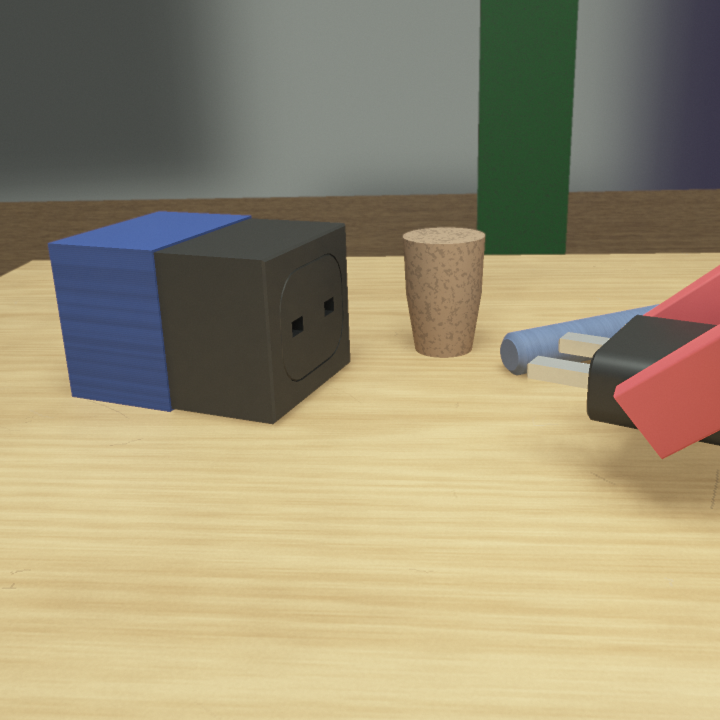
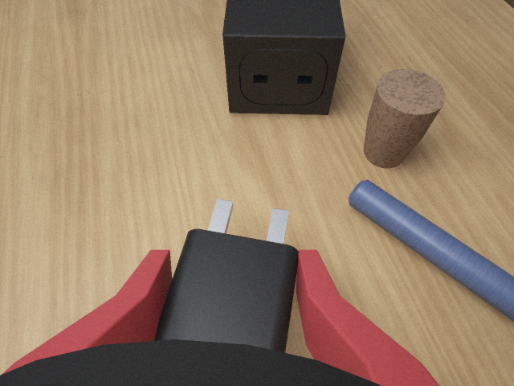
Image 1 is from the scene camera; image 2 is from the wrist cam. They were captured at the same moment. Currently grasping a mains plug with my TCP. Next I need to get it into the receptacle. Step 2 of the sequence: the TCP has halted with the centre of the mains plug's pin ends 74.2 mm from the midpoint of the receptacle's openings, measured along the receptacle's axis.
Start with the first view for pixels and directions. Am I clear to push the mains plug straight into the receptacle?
No. Tilt the mains plug's back end 3° up in the image and 9° away from the camera, pivoting on its leading end. Shift the mains plug 4.0 mm up in the image and 11.7 mm away from the camera. Then push it straight in.
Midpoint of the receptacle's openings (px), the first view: [313, 316]
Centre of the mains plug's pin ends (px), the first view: [547, 353]
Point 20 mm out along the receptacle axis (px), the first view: [374, 321]
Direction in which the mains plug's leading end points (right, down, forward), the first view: [-0.84, -0.16, 0.52]
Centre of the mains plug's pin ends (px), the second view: [252, 206]
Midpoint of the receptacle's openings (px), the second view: [282, 79]
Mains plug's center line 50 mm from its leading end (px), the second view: [221, 339]
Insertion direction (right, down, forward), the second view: [0.03, -0.84, 0.55]
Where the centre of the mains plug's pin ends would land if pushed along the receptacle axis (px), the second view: [257, 78]
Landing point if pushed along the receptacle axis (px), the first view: [295, 327]
